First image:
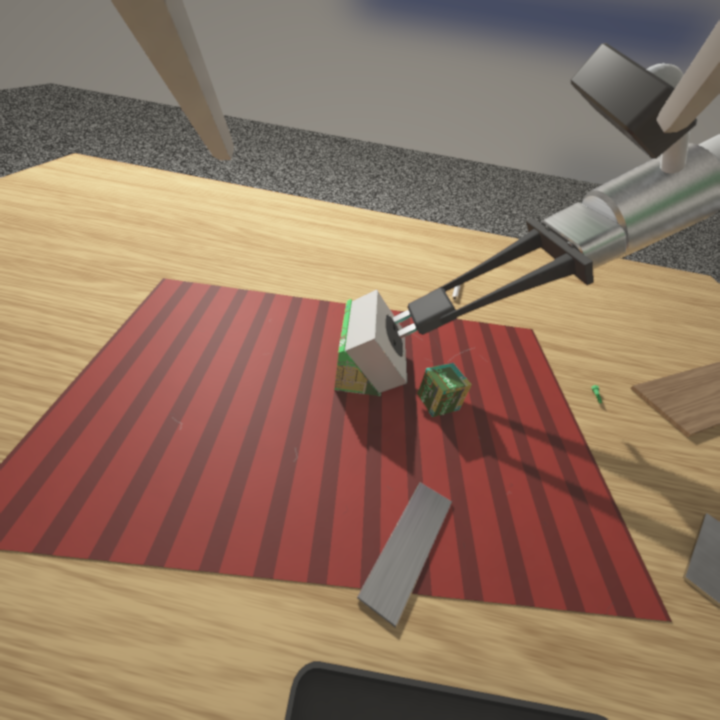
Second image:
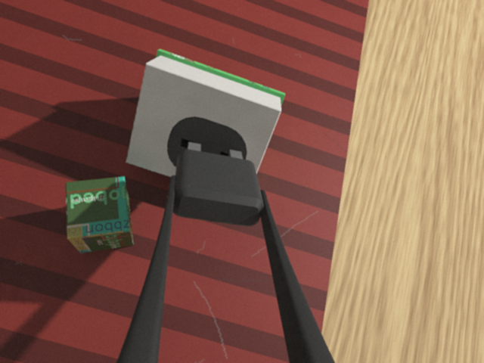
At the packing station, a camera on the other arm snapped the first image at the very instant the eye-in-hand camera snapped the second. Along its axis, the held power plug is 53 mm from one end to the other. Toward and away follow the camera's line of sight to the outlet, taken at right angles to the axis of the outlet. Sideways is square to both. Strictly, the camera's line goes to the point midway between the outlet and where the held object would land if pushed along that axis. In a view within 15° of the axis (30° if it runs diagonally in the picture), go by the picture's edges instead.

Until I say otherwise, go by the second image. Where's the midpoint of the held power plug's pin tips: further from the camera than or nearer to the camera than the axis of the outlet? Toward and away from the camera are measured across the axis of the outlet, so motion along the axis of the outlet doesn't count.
Nearer

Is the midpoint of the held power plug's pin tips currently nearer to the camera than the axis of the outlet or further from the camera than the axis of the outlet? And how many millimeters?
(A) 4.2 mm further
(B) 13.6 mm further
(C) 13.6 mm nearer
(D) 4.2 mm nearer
D

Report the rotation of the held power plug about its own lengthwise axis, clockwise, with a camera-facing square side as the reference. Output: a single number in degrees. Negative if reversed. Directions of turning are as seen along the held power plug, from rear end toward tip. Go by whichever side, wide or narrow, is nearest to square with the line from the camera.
16

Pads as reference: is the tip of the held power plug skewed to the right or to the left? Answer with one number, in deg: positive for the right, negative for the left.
0

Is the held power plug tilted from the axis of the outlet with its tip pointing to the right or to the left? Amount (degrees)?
Left, 11°

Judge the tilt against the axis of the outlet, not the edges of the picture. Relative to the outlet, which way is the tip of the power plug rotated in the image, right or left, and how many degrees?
Left, 11 degrees

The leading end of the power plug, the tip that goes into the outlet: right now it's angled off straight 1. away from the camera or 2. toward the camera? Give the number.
2

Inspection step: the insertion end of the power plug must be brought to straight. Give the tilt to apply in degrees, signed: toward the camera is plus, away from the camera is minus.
-3°

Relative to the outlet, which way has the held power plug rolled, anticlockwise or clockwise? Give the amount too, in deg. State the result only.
Anticlockwise, 4°

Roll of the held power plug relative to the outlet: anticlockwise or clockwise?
Anticlockwise

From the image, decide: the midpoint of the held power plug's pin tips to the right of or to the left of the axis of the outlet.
Right

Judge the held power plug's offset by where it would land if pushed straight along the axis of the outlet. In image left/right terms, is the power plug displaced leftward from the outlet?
No
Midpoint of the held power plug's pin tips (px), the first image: (396, 328)
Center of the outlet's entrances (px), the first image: (394, 335)
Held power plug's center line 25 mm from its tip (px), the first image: (421, 315)
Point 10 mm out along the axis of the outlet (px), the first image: (404, 331)
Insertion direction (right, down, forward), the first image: [-0.85, 0.34, 0.39]
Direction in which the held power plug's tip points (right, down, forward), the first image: [-0.88, 0.42, 0.21]
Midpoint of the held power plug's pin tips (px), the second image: (214, 149)
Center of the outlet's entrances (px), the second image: (206, 151)
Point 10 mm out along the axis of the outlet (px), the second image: (203, 158)
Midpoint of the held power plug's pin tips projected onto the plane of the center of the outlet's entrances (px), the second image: (215, 147)
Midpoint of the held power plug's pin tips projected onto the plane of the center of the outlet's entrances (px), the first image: (392, 329)

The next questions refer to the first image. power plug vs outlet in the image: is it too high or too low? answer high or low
high

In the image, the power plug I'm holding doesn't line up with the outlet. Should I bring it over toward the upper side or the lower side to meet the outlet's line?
lower
